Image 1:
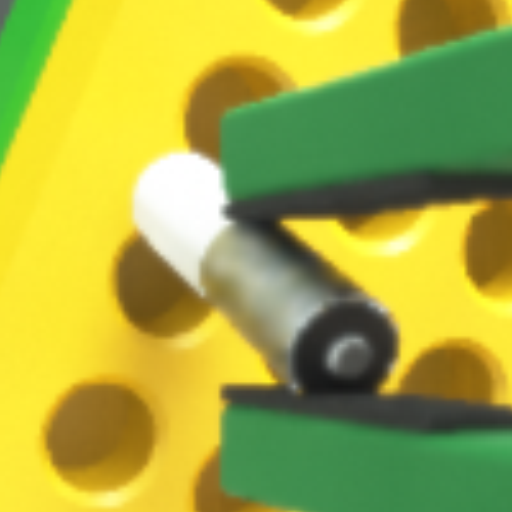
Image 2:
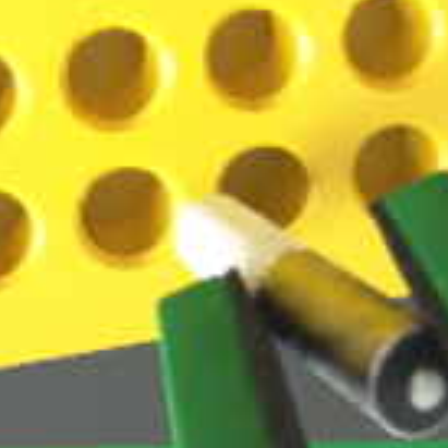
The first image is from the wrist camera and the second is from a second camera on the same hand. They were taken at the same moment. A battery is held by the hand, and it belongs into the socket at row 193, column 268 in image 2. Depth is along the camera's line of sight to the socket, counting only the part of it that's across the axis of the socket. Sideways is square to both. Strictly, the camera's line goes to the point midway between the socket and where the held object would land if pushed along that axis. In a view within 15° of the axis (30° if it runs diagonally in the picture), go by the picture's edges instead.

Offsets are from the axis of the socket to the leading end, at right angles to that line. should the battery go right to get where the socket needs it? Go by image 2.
yes

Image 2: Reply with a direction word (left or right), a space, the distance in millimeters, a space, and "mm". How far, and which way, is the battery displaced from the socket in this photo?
left 8.0 mm

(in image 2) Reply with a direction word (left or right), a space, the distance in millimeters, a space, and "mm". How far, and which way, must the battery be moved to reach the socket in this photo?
right 8.0 mm

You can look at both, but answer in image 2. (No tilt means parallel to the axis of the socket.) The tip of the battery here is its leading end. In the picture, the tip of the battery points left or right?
left

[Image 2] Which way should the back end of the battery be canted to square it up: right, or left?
It should be canted left.

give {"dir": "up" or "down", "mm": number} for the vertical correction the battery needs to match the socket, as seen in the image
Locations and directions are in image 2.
{"dir": "up", "mm": 4.5}

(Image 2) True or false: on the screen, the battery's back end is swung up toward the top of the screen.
True

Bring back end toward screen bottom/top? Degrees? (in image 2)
Toward screen bottom, 5°
